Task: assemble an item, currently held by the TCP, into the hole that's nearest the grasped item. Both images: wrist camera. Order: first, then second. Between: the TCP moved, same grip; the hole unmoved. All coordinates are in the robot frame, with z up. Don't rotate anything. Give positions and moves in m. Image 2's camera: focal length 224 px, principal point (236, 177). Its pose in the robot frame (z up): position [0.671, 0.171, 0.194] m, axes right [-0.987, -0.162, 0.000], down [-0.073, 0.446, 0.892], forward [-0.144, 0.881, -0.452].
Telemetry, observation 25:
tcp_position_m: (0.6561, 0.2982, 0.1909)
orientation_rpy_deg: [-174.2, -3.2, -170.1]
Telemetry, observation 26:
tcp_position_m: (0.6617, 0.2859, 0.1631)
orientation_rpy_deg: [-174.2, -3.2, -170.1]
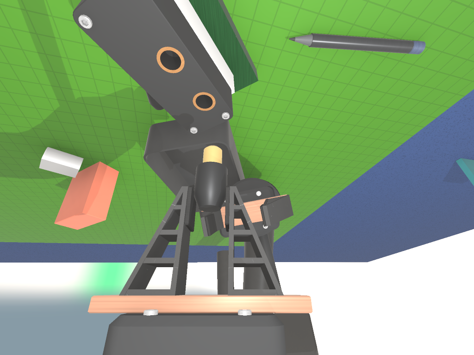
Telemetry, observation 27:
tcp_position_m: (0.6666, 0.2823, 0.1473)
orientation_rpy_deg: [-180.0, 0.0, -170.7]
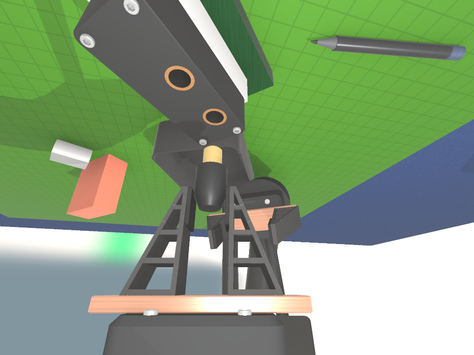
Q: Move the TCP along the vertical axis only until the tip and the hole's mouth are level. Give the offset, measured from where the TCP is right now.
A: (0.0000, 0.0000, -0.0231)
